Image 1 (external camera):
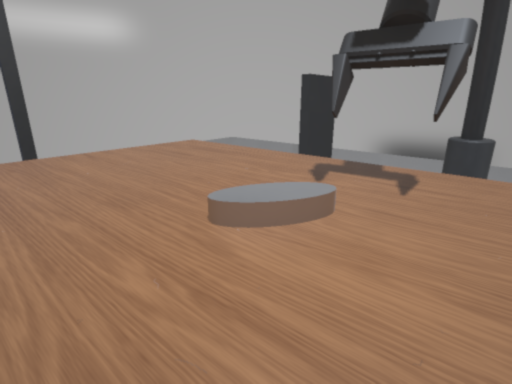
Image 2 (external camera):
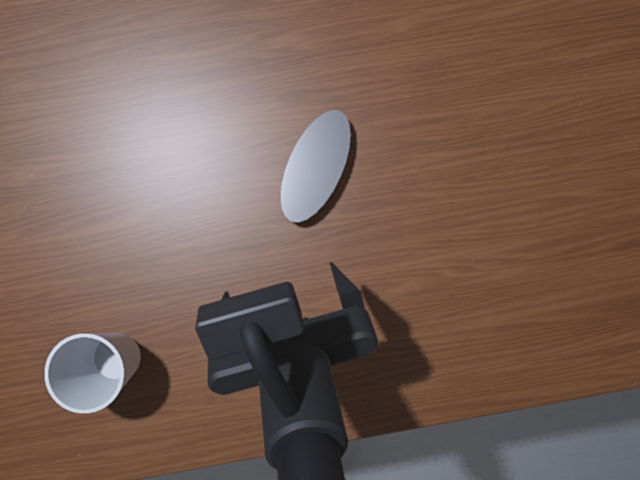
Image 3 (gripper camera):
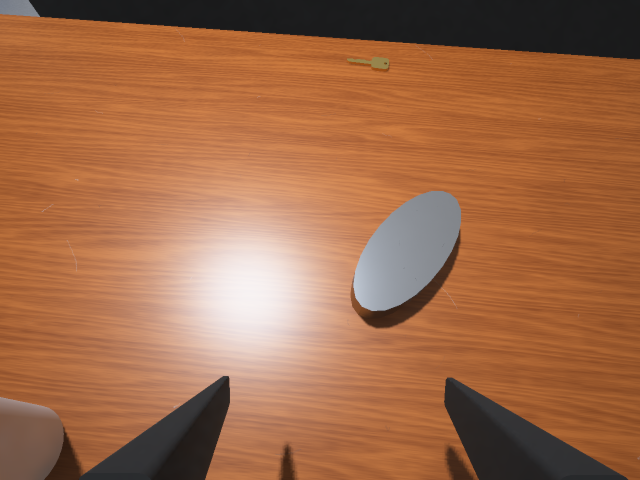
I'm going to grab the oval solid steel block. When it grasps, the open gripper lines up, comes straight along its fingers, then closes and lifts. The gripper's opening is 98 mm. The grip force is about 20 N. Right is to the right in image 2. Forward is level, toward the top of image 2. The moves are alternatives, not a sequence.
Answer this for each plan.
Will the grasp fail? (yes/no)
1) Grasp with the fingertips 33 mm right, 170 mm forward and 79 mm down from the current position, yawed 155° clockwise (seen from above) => yes
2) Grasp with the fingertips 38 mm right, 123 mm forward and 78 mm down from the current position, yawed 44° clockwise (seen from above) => no
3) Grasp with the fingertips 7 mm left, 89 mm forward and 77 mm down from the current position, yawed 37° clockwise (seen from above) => yes
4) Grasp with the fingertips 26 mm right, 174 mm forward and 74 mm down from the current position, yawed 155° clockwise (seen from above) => yes
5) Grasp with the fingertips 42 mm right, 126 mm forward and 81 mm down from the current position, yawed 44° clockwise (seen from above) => no
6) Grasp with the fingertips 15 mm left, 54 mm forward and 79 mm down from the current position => yes
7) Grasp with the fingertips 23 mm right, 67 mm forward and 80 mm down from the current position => yes
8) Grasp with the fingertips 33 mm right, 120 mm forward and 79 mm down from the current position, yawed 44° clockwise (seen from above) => no
